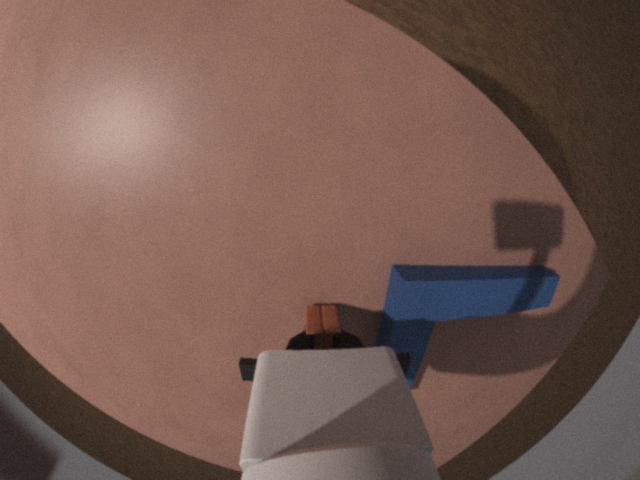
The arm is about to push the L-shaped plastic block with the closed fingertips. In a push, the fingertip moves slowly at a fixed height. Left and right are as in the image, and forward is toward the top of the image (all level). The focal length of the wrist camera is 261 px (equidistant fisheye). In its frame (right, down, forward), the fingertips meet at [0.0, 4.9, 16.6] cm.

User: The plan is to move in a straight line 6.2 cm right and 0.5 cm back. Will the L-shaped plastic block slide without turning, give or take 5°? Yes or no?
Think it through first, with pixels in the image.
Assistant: The push goes from [320, 315] to [409, 315].
In the image, it goes mostly right.
The center of mass is at [455, 317]. Projected to the push's height, it's at [451, 312].
The push's line passes through the center of mass.
Pushing right, through the center of mass, slides it with almost no turn.
Answer: Yes
